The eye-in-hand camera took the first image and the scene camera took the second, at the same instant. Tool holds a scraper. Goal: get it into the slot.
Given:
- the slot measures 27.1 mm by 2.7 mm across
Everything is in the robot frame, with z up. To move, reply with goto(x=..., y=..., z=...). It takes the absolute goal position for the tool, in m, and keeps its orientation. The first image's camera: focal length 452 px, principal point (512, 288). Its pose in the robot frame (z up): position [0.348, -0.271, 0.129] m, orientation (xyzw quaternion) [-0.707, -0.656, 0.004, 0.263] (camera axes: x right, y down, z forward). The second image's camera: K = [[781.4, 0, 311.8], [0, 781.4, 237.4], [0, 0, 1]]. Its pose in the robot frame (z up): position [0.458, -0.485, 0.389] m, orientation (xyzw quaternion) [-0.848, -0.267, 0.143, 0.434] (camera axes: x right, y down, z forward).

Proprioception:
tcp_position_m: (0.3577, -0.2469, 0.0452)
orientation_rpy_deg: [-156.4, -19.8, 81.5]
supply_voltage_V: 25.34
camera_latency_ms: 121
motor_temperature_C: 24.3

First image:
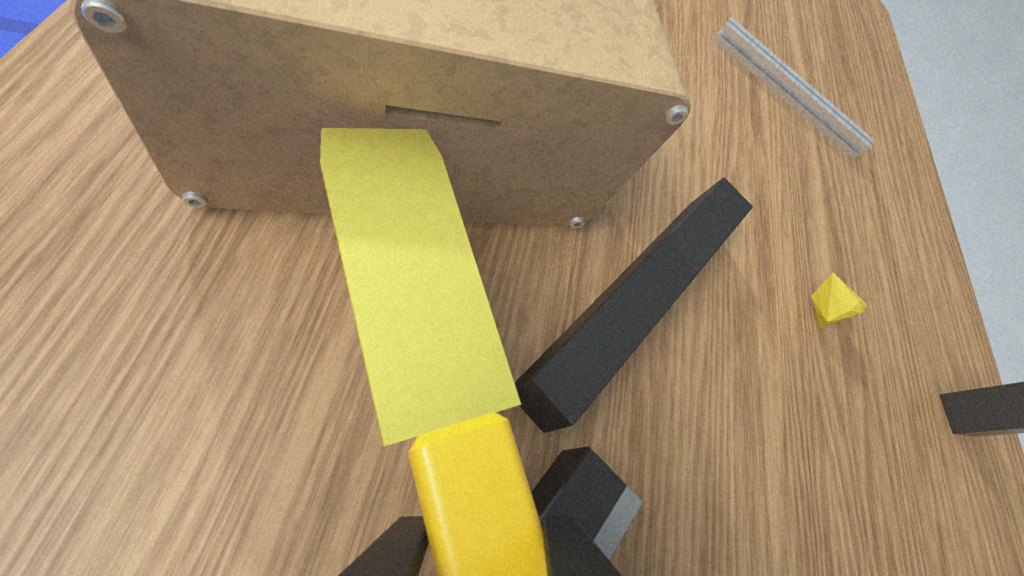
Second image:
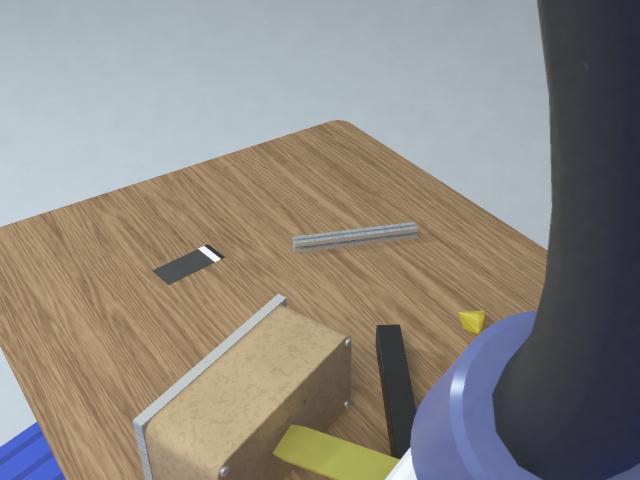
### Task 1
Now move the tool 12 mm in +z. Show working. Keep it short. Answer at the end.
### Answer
Now at (0.3577, -0.2469, 0.0452)
Move by (0.0000, 0.0000, 0.0120)
x: 0.3577 + 0.0000 = 0.3577
y: -0.2469 + 0.0000 = -0.2469
z: 0.0452 + 0.0120 = 0.0572
So: goto(x=0.3577, y=-0.2469, z=0.0572)
